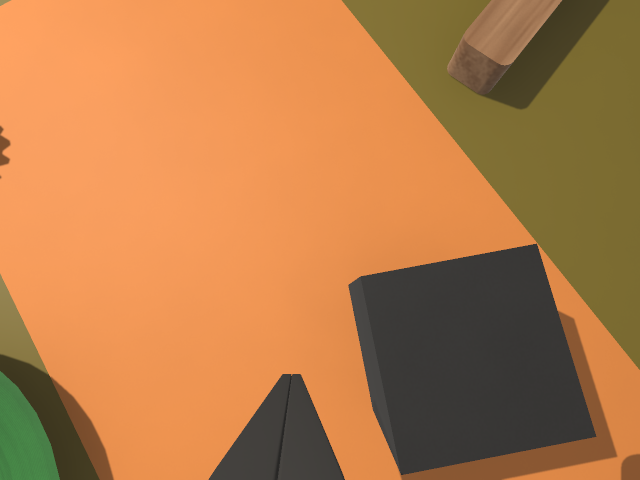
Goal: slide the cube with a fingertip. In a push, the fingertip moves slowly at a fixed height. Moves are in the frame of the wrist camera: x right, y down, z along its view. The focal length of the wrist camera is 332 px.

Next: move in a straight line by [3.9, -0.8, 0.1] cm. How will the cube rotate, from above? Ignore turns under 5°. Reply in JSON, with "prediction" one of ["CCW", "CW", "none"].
{"prediction": "none"}

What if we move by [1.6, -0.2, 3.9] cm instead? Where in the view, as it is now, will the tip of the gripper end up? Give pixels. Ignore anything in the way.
[338, 337]

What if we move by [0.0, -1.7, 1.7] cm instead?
[296, 312]

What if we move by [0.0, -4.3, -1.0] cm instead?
[289, 240]

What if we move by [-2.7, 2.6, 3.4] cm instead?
[233, 410]

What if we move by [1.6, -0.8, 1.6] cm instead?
[341, 338]

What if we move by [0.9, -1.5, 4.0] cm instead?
[322, 307]
